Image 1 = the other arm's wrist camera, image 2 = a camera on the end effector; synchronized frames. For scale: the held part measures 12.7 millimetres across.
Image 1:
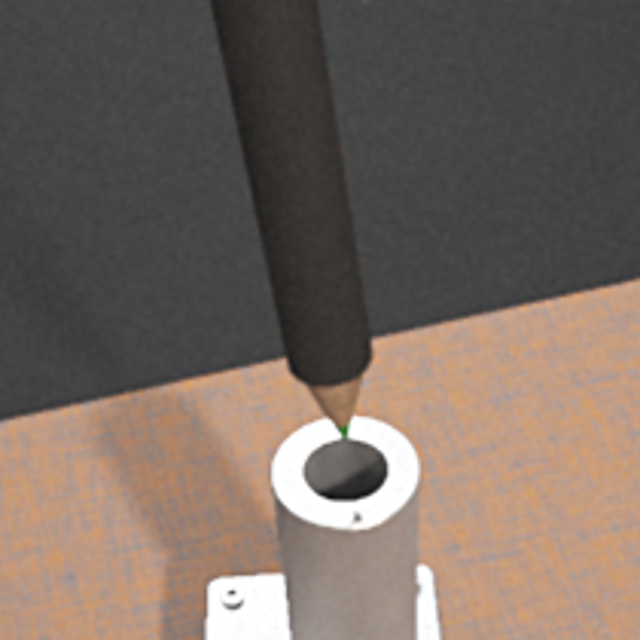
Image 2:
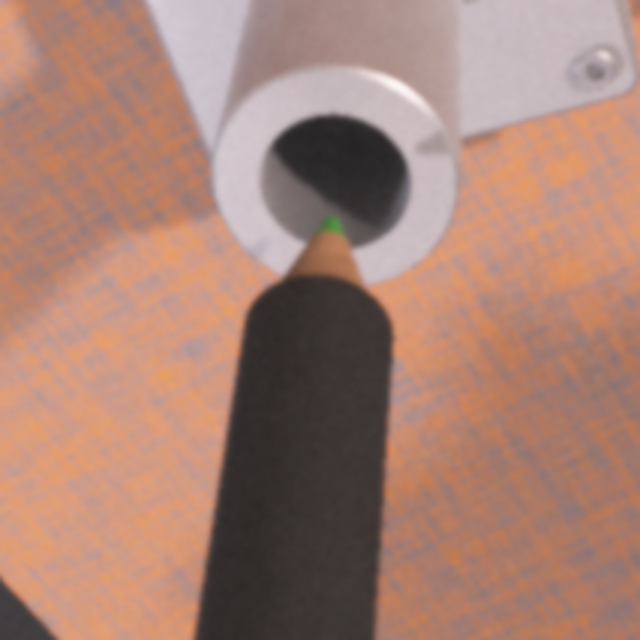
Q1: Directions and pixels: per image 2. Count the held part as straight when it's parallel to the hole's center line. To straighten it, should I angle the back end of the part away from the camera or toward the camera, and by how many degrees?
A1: Toward the camera, 6.0 degrees

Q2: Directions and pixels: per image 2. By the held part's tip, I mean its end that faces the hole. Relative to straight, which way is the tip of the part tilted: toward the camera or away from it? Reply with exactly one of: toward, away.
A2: toward

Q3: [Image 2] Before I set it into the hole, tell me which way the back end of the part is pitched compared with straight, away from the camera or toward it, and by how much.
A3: Away from the camera by 6.0°
